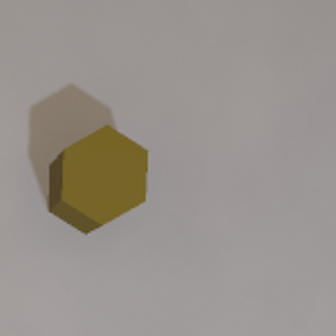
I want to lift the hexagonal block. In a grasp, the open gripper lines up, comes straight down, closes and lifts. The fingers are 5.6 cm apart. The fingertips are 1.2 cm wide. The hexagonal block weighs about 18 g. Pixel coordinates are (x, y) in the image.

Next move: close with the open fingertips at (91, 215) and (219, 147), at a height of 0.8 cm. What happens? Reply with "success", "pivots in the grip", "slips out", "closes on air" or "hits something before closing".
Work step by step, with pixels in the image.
Way in: a finger hits the hexagonal block at (95, 194).
Answer: hits something before closing
